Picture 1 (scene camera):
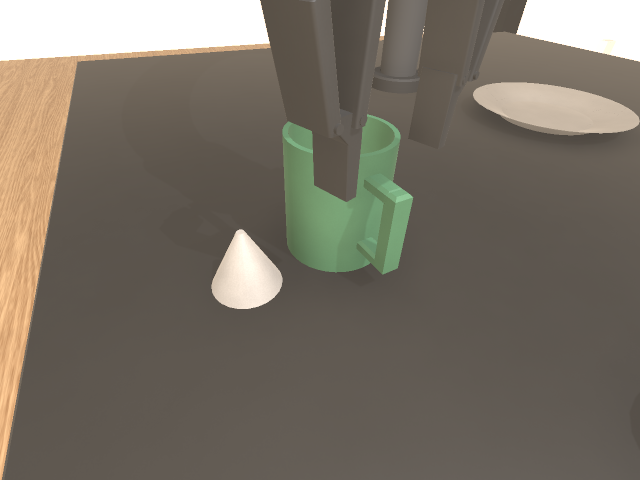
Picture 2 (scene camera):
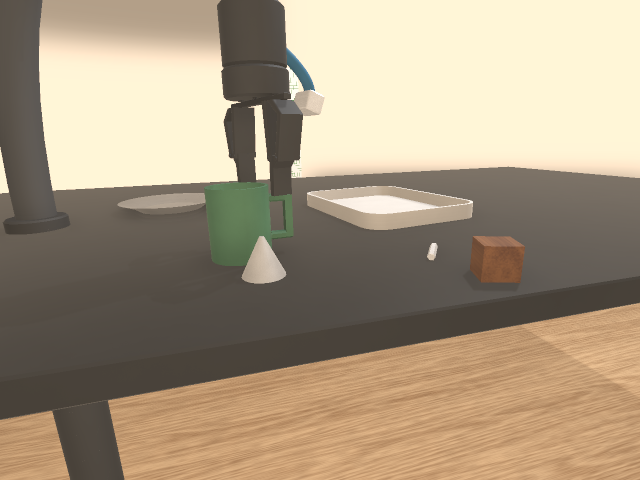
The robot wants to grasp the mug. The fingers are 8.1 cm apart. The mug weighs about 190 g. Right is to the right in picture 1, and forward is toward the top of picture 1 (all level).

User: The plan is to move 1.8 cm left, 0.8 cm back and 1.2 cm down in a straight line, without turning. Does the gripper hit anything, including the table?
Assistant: Yes.
